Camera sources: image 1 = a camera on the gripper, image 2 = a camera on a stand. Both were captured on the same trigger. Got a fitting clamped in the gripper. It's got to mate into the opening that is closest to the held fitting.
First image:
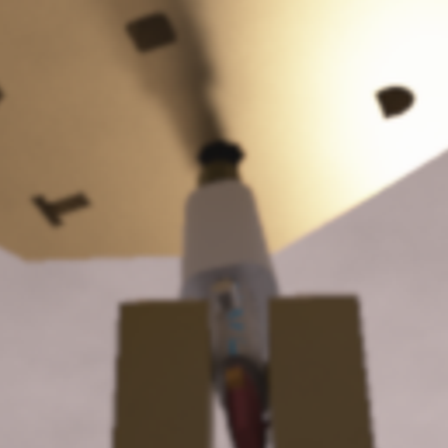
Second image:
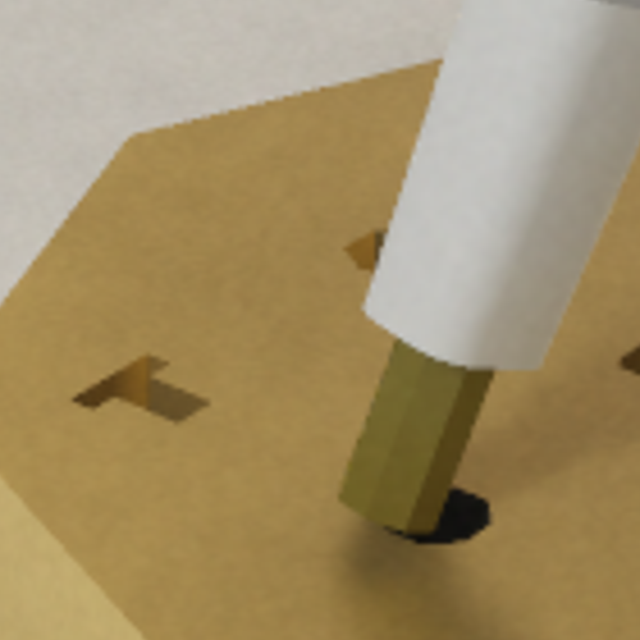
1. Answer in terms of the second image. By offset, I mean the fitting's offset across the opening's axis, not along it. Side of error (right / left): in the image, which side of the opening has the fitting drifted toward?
Left
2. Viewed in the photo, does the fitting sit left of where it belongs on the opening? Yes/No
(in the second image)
Yes
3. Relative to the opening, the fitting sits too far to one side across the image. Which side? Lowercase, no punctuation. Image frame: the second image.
left
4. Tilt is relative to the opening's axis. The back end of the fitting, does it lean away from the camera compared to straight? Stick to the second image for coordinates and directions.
Yes
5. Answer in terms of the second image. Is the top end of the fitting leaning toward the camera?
No
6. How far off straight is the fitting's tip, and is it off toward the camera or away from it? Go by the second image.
13.5°, toward the camera
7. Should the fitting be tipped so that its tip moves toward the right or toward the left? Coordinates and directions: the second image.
Its tip should move toward the right.
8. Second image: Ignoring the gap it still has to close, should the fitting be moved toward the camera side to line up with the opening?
No
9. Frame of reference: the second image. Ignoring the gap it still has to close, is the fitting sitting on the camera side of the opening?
Yes
